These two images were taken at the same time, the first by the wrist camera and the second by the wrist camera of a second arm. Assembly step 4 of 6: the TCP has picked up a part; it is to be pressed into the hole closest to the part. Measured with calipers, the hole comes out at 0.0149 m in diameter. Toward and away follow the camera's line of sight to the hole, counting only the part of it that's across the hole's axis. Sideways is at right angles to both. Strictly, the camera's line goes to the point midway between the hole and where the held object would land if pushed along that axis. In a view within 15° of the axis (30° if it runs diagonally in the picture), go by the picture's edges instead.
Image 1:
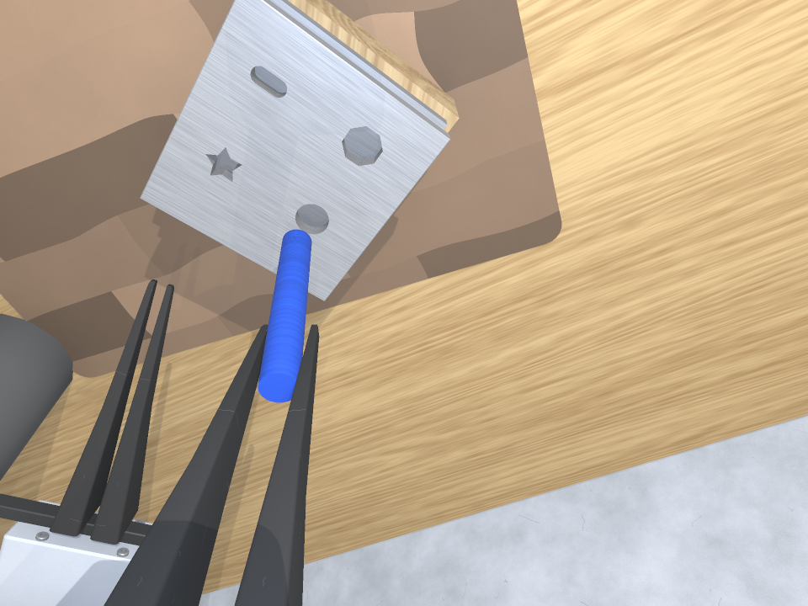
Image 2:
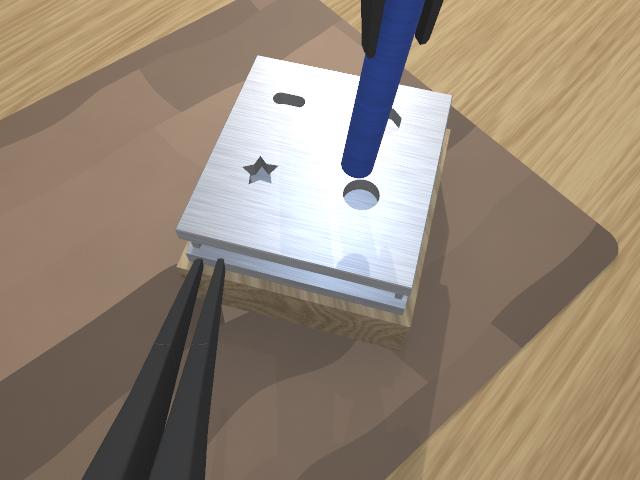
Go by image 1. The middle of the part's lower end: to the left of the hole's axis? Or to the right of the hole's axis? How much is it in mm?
left, 3.1 mm
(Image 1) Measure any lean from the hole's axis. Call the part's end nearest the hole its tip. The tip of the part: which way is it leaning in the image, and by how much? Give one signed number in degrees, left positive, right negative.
6°
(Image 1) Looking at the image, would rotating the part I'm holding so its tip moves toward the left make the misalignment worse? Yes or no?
Yes
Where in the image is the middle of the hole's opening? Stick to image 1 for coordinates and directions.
(312, 219)
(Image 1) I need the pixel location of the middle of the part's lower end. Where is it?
(297, 242)
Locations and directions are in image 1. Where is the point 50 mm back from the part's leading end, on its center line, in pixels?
(287, 316)
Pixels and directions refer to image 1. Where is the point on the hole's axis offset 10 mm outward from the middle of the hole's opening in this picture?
(308, 229)
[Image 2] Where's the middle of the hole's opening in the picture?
(361, 194)
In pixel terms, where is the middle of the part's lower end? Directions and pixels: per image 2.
(357, 165)
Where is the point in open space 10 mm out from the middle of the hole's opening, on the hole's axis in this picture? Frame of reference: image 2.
(363, 180)
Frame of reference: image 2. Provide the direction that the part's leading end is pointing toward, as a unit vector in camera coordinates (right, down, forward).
[-0.11, 0.49, 0.86]
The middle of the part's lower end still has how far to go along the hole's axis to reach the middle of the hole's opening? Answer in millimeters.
21.0 mm
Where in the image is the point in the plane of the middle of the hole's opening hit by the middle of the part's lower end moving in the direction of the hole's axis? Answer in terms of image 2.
(353, 196)
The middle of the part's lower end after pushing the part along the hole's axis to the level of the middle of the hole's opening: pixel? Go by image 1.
(304, 219)
